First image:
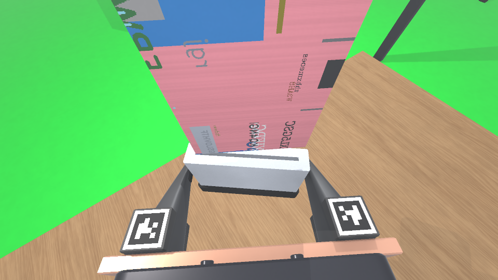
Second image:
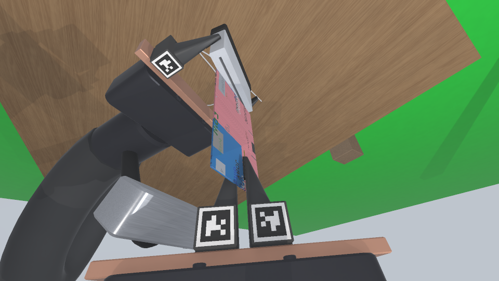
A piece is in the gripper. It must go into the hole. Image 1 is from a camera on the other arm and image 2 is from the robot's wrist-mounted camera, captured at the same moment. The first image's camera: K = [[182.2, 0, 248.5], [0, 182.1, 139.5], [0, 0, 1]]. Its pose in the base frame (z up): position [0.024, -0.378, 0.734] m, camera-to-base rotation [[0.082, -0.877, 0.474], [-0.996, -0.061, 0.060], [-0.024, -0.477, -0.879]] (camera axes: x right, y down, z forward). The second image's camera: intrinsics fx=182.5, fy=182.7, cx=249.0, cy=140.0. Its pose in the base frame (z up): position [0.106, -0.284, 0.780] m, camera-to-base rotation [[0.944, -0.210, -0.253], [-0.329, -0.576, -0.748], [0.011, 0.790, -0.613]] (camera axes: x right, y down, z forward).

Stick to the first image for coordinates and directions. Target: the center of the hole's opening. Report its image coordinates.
(245, 155)

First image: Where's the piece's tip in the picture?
(250, 150)

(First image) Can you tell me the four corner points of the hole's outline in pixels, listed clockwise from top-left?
(196, 151), (297, 157), (298, 160), (195, 154)

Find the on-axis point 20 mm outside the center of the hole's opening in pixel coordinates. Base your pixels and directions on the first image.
(243, 134)

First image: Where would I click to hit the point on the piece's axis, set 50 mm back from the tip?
(248, 55)

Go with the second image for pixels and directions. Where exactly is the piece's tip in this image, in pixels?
(235, 94)

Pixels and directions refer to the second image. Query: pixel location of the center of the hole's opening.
(234, 86)

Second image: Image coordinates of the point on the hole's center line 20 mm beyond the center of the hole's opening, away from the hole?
(234, 100)

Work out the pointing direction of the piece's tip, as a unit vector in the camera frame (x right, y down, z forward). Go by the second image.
[-0.09, -0.77, 0.64]

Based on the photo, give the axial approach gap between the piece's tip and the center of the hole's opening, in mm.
7.4 mm

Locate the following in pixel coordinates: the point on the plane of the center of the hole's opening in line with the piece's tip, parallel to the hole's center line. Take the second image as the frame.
(234, 89)

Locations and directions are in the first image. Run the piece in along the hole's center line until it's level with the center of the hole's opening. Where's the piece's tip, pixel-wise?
(251, 157)

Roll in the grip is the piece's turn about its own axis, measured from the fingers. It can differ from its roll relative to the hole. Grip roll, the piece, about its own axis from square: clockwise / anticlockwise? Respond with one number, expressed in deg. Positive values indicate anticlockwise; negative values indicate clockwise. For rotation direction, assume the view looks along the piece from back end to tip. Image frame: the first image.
+29

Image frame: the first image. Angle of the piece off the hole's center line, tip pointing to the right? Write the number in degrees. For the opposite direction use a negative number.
-1

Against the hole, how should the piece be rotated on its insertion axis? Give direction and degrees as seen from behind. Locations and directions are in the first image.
Clockwise 9°

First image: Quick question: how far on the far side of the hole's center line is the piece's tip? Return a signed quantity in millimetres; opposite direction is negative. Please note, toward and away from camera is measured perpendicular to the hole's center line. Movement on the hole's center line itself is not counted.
-0.9
